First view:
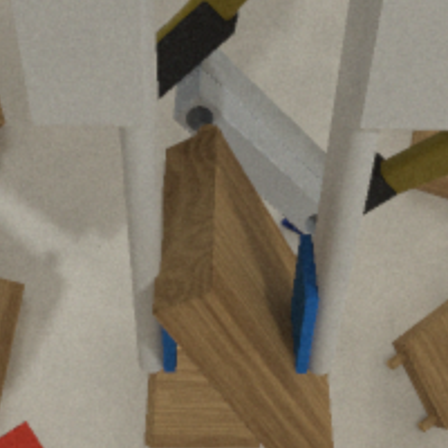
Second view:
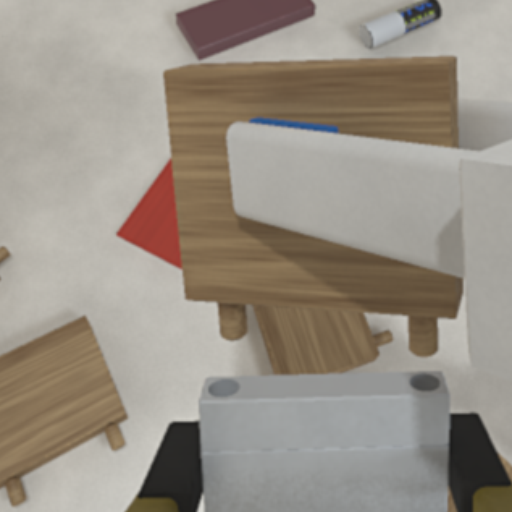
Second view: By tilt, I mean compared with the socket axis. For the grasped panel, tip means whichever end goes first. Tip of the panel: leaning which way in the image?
Right

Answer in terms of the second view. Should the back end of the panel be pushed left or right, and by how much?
Right, 3°

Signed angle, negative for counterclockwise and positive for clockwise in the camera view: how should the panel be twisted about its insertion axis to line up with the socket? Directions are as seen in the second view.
-18°

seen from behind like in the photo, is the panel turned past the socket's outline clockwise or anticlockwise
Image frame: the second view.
clockwise

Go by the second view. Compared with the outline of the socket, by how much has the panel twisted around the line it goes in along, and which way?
Clockwise, 18°.

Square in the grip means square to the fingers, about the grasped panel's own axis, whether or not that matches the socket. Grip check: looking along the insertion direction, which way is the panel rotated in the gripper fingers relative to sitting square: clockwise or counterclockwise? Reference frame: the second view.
Counterclockwise

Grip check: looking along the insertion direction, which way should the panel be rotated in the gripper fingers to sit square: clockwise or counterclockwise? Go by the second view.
Clockwise

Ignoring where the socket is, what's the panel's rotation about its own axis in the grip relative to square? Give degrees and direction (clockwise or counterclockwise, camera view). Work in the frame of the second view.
29° counterclockwise

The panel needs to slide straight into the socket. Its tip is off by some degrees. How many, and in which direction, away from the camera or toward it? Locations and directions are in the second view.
2 degrees, toward the camera.

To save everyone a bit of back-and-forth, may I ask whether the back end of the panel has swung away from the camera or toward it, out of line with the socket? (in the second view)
Away

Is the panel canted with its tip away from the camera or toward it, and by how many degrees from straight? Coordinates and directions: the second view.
Tip toward the camera, 2°

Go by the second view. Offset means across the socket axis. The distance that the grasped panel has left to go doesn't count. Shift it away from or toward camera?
Toward

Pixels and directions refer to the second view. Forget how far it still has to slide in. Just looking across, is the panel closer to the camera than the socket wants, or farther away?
farther away
